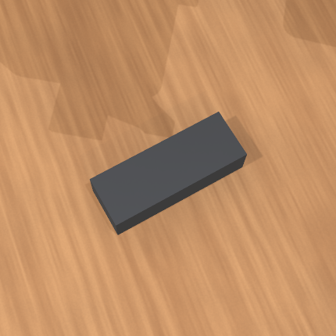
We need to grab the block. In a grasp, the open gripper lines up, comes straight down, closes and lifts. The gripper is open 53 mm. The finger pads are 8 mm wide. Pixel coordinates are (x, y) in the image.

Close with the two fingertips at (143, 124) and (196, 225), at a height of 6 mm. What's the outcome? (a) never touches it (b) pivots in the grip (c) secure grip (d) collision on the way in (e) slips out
c
